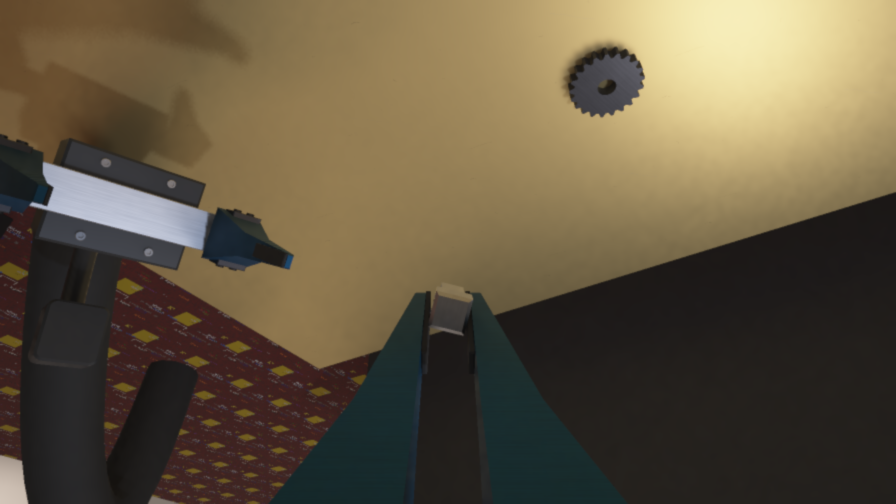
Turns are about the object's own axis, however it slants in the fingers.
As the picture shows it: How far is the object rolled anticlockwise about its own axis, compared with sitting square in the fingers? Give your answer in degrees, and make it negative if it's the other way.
-13.8

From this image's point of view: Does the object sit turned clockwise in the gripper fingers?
yes
